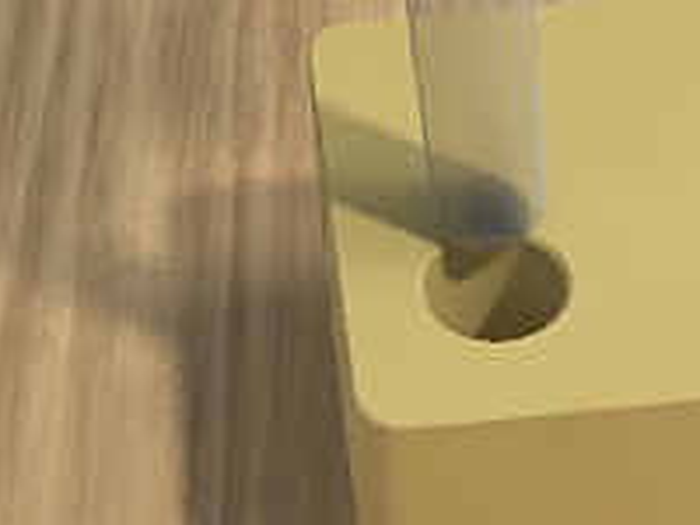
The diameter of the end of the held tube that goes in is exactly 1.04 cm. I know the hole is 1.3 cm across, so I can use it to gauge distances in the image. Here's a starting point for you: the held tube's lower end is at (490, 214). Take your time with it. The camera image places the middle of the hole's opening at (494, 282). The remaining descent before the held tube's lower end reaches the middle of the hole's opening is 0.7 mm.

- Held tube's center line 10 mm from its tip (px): (481, 117)
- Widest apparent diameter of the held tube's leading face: 101 px
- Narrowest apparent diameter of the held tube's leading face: 70 px
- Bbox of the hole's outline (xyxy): [422, 229, 566, 338]
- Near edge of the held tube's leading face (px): (488, 250)
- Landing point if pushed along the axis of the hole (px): (490, 220)
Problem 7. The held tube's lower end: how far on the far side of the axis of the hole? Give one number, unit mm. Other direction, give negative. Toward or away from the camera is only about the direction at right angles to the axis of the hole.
+7.7
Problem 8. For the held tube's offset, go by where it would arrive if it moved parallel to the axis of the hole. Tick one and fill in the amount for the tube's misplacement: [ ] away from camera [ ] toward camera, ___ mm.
Away from camera, 7.7 mm
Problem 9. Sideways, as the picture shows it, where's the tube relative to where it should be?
Too far left
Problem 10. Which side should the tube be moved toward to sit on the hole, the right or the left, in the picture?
right
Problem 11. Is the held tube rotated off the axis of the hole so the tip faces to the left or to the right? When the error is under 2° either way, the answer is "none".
Right
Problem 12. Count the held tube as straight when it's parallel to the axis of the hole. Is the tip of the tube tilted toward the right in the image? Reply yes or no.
yes
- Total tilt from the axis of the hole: 7°
